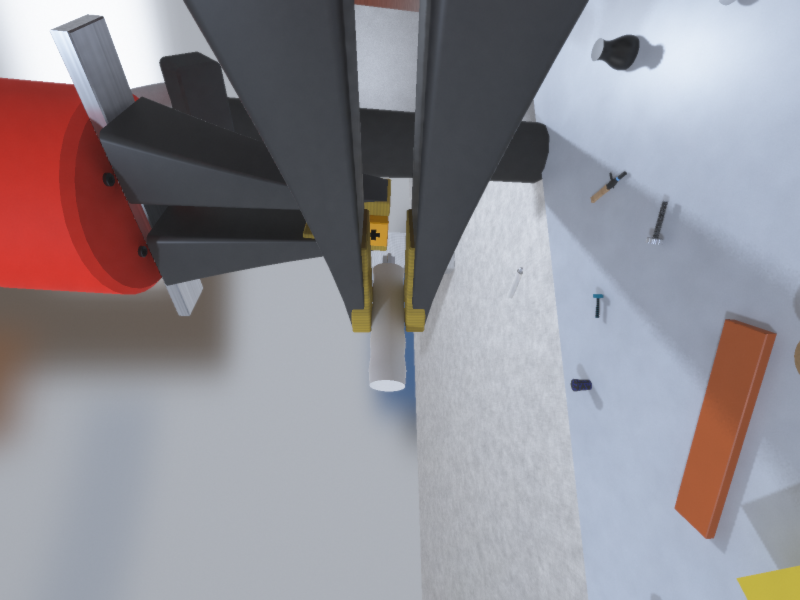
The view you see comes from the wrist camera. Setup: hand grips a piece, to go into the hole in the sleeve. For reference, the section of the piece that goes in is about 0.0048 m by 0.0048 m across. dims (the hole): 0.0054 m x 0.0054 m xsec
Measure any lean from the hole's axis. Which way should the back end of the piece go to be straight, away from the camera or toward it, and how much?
Toward the camera, 7 degrees.

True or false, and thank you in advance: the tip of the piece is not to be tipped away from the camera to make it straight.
False

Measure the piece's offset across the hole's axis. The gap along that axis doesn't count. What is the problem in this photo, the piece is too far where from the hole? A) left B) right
B

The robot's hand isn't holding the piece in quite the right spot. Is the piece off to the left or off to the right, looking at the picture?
It's off to the right.

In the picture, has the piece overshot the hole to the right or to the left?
It has overshot to the right.
